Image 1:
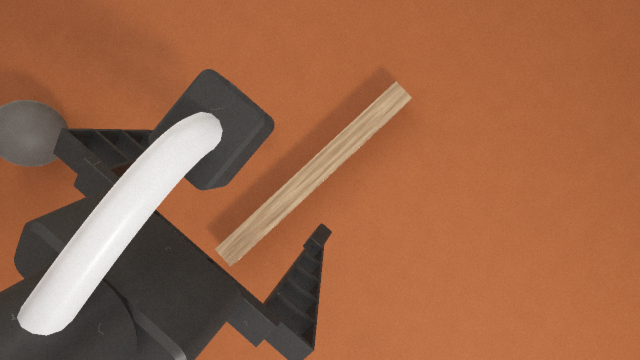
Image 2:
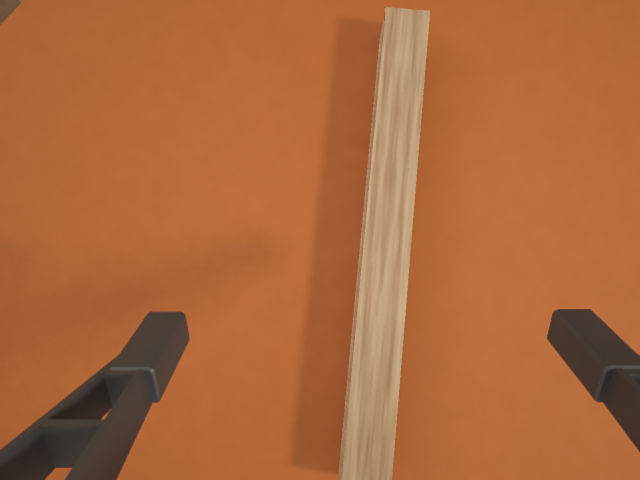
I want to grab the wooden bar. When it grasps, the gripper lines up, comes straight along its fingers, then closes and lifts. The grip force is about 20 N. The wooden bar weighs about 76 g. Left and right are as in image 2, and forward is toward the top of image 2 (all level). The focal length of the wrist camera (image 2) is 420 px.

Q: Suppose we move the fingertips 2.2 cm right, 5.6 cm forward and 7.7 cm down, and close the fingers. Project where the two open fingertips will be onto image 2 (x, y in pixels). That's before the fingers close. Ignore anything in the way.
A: [294, 189] and [503, 186]

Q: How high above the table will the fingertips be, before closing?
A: 2.5 cm

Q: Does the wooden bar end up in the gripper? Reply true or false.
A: true

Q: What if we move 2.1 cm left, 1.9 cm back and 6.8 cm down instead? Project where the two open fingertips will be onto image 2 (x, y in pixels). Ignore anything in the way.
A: [191, 356] and [418, 355]

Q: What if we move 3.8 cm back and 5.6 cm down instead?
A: [232, 410] and [480, 410]

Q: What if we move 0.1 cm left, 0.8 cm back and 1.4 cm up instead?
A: [162, 364] and [577, 363]

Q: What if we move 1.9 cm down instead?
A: [208, 321] and [517, 319]

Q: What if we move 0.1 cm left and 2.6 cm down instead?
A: [211, 319] and [504, 317]

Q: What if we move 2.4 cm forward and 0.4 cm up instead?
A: [184, 238] and [549, 235]

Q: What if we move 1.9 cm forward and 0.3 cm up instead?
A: [186, 254] and [550, 251]

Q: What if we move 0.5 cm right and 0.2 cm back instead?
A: [207, 332] and [569, 330]
